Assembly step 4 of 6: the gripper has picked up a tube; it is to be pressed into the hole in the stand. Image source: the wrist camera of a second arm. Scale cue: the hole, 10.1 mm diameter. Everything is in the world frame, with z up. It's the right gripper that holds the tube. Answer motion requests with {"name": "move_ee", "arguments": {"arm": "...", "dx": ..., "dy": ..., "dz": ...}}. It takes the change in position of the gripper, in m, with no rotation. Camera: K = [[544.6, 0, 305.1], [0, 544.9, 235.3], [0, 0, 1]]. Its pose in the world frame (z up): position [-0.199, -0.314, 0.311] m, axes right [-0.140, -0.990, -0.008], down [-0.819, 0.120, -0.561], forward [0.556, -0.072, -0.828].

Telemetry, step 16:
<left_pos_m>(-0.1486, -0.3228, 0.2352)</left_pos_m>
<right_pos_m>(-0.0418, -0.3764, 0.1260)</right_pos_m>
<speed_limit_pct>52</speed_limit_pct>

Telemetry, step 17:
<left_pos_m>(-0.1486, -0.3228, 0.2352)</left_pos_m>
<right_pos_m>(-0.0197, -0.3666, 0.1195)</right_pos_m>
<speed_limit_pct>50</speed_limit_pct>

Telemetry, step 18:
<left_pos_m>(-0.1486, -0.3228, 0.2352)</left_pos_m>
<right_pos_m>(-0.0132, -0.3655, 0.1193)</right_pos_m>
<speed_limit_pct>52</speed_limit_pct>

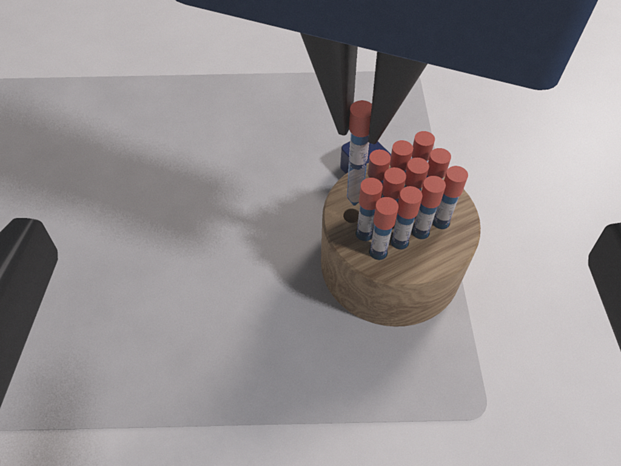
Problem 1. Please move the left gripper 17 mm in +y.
{"name": "move_ee", "arguments": {"arm": "left", "dx": 0.0000, "dy": 0.0170, "dz": 0.0000}}

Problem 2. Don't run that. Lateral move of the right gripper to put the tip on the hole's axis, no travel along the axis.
{"name": "move_ee", "arguments": {"arm": "right", "dx": -0.0027, "dy": 0.0016, "dz": 0.0000}}
